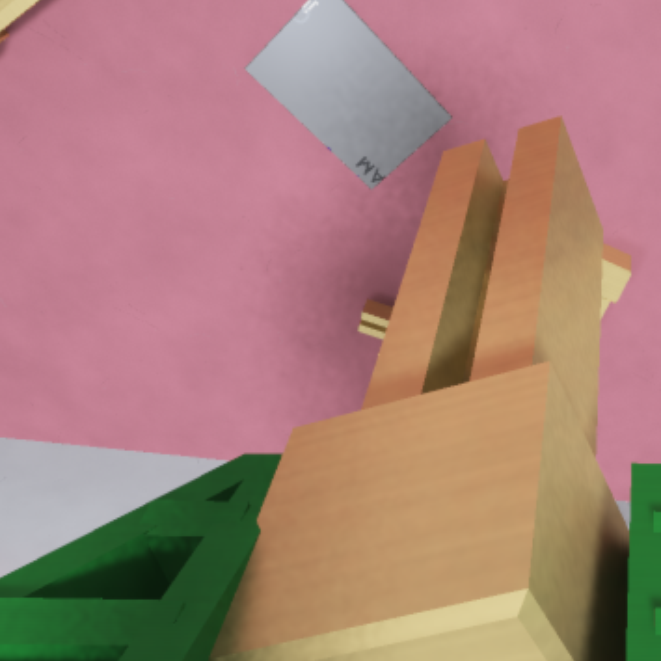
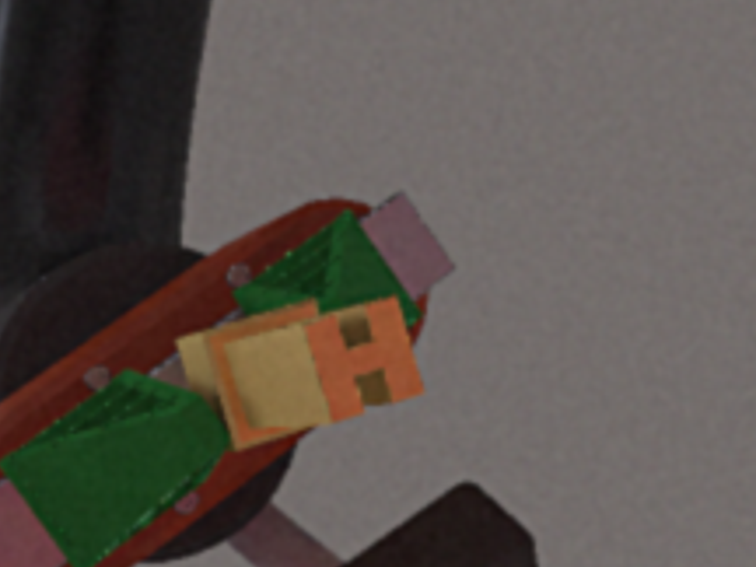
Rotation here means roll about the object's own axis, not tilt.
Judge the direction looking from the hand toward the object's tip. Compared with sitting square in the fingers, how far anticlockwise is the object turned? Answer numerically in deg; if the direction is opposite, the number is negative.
+19
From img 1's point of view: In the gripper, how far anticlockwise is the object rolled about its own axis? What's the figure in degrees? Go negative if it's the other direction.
+19
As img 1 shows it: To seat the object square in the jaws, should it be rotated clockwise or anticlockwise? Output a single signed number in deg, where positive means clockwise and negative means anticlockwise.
+19
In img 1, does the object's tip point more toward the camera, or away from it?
Away
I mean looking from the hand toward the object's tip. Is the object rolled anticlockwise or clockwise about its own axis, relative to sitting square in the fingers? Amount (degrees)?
19 deg anticlockwise
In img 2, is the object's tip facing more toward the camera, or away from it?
Toward
